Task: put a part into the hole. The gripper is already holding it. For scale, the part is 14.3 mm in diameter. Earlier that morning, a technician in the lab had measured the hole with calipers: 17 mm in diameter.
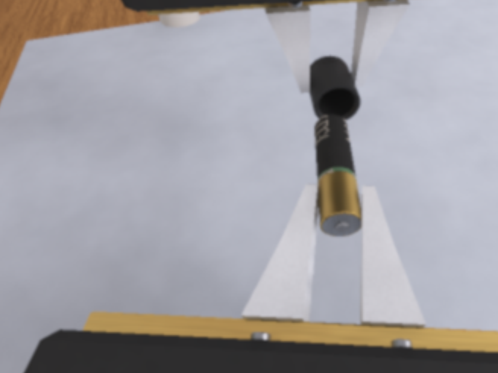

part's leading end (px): [330, 127]
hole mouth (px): [337, 105]
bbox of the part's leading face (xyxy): [314, 114, 347, 140]
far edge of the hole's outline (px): [341, 118]
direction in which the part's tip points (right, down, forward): [-0.08, -0.73, 0.68]
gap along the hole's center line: 16 mm
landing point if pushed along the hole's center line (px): [324, 104]

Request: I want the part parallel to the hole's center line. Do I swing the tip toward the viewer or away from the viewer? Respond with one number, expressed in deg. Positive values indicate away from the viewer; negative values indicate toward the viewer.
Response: -5

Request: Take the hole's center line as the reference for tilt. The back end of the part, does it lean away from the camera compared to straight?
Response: No

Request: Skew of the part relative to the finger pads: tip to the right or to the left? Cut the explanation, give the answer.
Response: left

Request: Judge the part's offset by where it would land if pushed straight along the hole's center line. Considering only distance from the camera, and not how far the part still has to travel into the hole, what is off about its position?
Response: It is too close to the camera

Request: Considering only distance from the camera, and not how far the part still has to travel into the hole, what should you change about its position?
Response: Move it farther from the camera

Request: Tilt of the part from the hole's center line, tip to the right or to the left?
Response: right

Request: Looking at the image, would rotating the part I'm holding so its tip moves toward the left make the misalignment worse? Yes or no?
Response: No
